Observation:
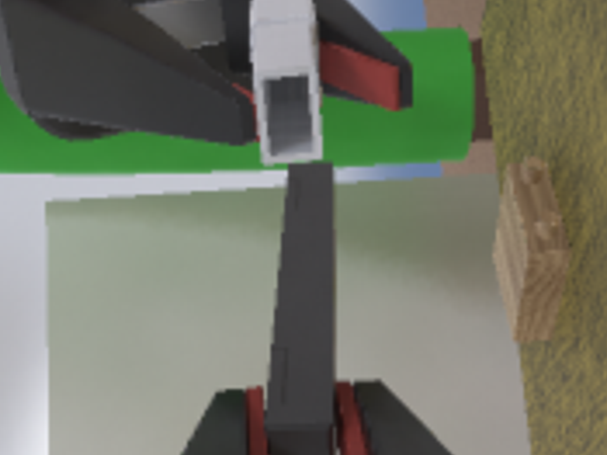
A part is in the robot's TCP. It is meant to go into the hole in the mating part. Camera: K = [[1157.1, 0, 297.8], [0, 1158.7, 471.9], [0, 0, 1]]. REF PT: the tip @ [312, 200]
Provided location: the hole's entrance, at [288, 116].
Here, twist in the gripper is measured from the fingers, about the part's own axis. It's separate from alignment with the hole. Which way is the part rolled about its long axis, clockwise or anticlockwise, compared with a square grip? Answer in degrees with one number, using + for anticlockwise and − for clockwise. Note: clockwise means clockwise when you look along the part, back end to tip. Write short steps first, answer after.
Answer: Across its tip, its midline runs from [293, 200] to [331, 199]
Square in the fingers, that would run from [293, 200] to [331, 199]
So it's rolled about 0°
So: 0
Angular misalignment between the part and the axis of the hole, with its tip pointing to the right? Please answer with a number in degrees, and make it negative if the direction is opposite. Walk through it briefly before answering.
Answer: Tip at [312, 200]
50 mm back along its center line: [307, 332]
If it were straight, that would be at [322, 318]
The difference has a component of 16.8 px to the left
At about 7.01 px/mm, that's 16.8 / 7.01 = 2.4 mm
Its back end leans asin(2.4 / 50) = 3° that way, so its tip points to the right
So: 3
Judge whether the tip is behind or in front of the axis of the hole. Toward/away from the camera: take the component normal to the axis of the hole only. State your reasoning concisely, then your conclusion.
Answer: Tip at [312, 200], hole at [288, 116]
Gap along the axis ≈ 41.8 mm
Pushed straight in, it lands at [306, 133]
Its miss has a component of 18.2 px away from the viewer
Scale that way ≈ 4.83 px/mm
Offset = 18.2 / 4.83 = 3.8 mm
So: Behind
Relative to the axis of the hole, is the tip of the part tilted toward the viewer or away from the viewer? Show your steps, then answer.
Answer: Tip at [312, 200]
50 mm back along its center line: [307, 332]
If it were straight, that would be at [322, 318]
The difference has a component of 13.4 px away from the viewer
At about 6.41 px/mm, that's 13.4 / 6.41 = 2.1 mm
Its back end leans asin(2.1 / 50) = 2° that way, so its tip points toward the viewer
So: Toward
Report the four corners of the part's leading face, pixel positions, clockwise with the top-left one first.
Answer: [291, 165], [330, 163], [332, 234], [295, 235]
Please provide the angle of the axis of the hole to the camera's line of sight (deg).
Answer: 15
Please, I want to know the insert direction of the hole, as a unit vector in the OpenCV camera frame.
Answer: [-0.02, -0.53, 0.85]
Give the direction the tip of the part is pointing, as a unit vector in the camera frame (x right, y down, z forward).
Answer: [0.03, -0.57, 0.82]
